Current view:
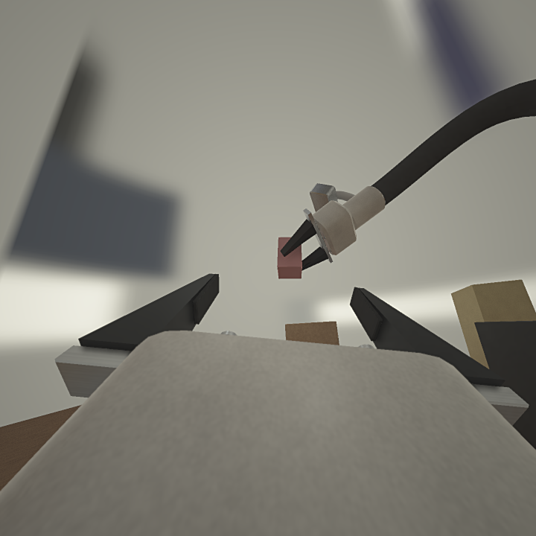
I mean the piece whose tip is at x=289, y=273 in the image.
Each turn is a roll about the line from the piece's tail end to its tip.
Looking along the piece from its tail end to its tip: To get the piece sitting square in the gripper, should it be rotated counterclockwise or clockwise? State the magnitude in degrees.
clockwise, 23 degrees

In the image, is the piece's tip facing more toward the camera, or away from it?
toward

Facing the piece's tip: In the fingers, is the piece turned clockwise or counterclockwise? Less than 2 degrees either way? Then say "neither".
clockwise

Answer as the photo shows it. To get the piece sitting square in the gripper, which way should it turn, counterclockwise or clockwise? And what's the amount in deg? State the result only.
counterclockwise, 23 degrees

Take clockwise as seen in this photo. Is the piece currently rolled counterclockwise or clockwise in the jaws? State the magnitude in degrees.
clockwise, 23 degrees
